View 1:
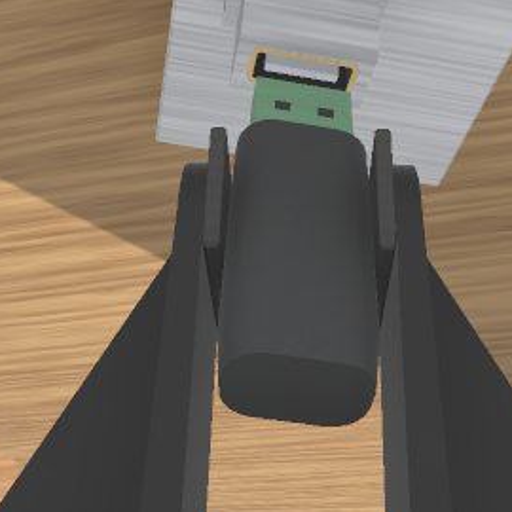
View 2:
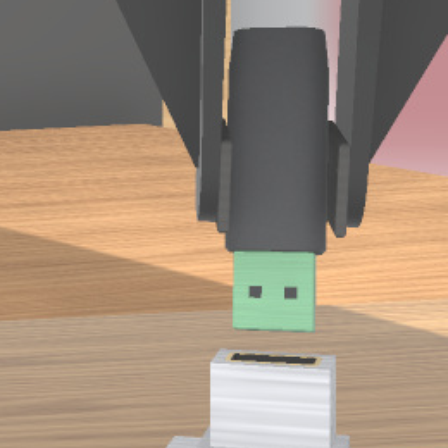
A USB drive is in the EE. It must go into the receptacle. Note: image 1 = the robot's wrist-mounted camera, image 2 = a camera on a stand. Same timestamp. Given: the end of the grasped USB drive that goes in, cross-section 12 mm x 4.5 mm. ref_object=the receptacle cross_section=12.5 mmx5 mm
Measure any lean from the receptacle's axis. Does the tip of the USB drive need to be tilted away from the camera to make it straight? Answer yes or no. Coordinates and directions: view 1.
no

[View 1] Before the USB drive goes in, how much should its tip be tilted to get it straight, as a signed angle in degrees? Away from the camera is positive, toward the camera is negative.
-14.6°

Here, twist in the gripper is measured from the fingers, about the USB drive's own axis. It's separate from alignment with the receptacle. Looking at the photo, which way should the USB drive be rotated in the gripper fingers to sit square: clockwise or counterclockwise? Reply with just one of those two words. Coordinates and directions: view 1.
counterclockwise

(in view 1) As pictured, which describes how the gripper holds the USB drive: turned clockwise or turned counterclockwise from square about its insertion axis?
It's held turned clockwise from square.

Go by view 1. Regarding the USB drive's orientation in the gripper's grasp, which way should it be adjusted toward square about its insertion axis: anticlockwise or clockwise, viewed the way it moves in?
Anticlockwise

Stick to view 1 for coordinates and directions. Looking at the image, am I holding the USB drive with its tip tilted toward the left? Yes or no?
Yes
